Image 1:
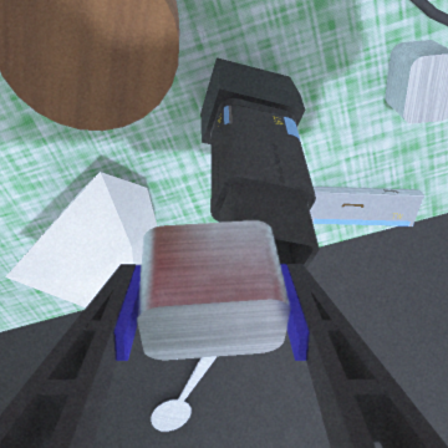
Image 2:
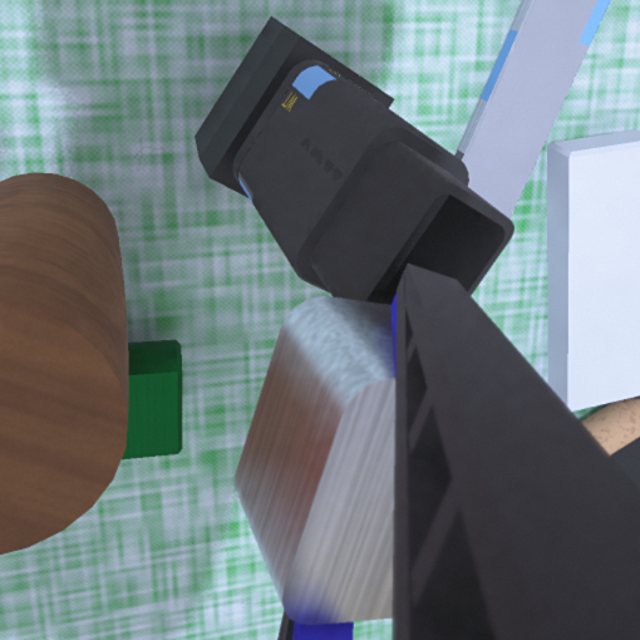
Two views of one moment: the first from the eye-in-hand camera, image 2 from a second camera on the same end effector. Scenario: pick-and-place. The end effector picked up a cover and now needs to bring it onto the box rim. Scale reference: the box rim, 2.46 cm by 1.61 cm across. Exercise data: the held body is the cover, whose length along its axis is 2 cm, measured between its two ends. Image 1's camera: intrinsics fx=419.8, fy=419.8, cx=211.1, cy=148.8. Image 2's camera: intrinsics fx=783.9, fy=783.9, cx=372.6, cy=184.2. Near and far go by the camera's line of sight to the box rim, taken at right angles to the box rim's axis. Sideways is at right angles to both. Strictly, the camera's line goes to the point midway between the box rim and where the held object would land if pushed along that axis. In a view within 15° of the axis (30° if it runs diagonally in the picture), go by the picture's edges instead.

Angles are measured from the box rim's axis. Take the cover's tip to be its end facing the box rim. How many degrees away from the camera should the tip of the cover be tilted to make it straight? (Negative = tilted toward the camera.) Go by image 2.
-2°

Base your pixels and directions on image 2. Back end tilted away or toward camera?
toward

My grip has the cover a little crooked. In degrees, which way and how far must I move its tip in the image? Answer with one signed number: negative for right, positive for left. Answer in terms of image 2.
-4°

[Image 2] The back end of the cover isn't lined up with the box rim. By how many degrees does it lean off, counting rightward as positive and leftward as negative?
+4°

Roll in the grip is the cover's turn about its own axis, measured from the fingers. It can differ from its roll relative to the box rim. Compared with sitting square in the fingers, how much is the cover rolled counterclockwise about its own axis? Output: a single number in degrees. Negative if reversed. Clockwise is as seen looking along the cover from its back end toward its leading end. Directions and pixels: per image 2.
0

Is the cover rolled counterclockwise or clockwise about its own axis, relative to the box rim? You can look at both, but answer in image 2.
counterclockwise
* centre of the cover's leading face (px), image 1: (208, 251)
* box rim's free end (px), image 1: (269, 255)
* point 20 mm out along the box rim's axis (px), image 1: (278, 323)
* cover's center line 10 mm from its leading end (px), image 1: (211, 288)
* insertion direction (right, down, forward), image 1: [0.00, -0.61, 0.79]
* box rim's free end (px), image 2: (434, 273)
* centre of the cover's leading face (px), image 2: (333, 405)
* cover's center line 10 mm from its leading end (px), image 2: (364, 451)
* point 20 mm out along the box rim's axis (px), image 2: (506, 349)
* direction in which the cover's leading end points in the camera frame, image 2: [-0.41, -0.30, 0.86]
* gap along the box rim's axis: 9.4 mm
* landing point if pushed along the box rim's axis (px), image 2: (311, 364)
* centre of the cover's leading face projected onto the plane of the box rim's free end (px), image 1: (208, 222)

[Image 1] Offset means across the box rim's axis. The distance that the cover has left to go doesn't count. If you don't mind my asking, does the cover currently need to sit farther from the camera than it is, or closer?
farther

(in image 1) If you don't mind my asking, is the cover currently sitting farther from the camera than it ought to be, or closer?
closer
